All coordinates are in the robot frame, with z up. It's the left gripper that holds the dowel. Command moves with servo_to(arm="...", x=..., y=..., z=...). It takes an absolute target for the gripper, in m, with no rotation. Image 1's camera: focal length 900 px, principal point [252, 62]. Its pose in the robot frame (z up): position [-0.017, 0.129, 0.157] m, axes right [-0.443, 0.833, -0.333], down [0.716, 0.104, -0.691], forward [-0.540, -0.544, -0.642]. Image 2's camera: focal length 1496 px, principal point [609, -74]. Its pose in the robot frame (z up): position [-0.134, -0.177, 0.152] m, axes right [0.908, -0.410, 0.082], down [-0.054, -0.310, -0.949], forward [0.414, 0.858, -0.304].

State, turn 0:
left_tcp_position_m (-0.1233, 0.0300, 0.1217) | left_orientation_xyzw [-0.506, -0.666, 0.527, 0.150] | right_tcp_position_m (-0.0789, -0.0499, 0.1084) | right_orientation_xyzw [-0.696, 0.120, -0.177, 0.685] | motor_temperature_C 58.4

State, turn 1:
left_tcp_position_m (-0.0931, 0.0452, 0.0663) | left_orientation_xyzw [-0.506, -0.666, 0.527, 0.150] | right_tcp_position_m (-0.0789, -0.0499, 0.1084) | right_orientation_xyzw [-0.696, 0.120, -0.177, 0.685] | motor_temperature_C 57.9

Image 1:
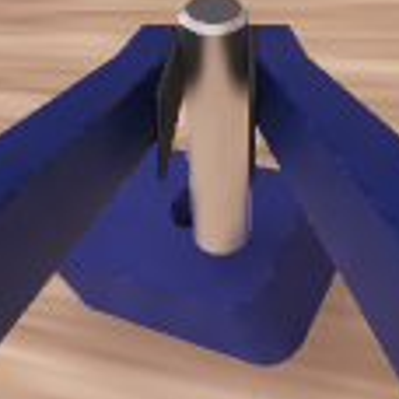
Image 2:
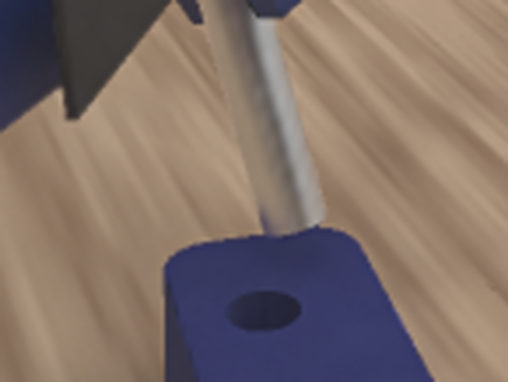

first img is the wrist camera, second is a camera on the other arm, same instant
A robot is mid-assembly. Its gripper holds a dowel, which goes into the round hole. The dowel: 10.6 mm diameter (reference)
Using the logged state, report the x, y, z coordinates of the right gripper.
(-0.0789, -0.0499, 0.1084)
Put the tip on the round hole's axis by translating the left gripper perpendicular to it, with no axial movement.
servo_to(arm="left", x=-0.1012, y=0.0319, z=0.0663)
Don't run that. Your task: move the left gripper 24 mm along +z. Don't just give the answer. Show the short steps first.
Now at (-0.0931, 0.0452, 0.0663)
Move by (0.0000, 0.0000, 0.0240)
x: -0.0931 + 0.0000 = -0.0931
y: 0.0452 + 0.0000 = 0.0452
z: 0.0663 + 0.0240 = 0.0903
Final answer: servo_to(arm="left", x=-0.0931, y=0.0452, z=0.0903)
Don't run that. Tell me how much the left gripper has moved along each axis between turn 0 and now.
(0.0302, 0.0152, -0.0554)
